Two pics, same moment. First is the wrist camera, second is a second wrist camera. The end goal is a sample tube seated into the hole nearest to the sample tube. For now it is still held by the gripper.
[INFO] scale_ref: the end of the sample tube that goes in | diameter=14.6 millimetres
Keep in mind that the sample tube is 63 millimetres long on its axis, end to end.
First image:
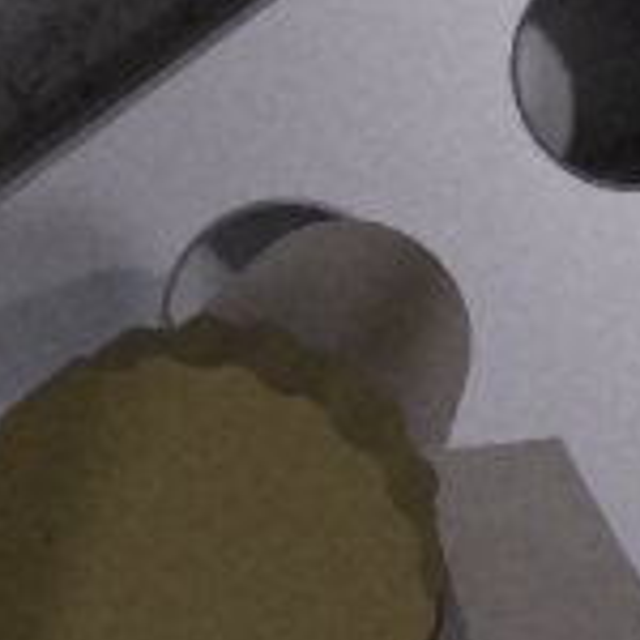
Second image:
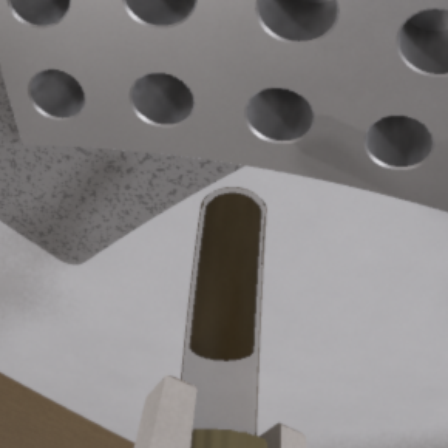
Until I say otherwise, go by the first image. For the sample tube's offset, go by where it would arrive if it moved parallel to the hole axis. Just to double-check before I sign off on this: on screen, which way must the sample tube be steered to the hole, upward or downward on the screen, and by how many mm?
Downward, 3.8 mm

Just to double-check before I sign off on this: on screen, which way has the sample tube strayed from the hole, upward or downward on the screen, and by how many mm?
Upward, 3.8 mm

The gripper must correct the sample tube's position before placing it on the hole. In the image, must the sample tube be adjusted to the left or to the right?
To the left

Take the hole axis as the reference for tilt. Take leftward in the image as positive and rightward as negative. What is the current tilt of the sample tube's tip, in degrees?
-10°

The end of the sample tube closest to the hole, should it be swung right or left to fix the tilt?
It should be swung left.
